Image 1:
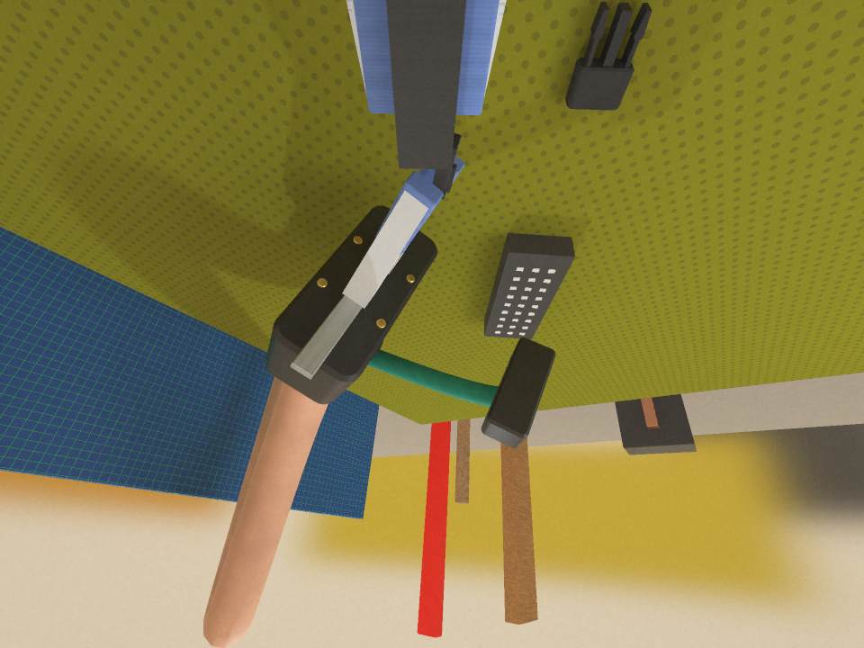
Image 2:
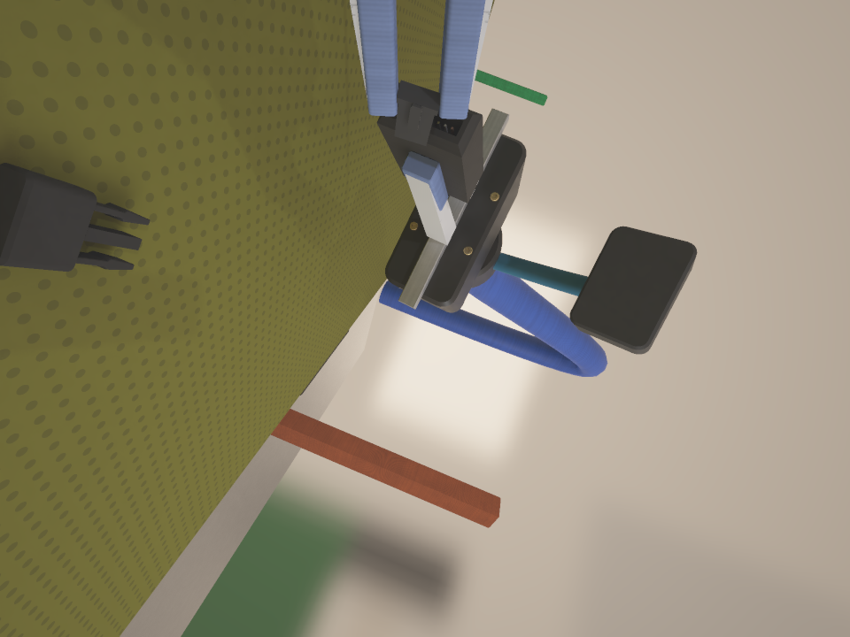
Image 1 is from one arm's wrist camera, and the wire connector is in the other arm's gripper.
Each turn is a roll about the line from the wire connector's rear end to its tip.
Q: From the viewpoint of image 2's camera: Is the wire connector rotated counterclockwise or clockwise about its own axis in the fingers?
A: clockwise

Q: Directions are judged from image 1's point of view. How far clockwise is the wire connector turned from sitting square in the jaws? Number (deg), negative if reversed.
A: -12.2

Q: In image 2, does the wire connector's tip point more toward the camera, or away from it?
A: away

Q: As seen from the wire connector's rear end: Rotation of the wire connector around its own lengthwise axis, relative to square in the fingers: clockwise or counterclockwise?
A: clockwise

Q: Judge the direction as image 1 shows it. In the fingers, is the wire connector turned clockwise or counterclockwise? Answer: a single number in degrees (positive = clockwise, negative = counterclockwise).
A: -12.2
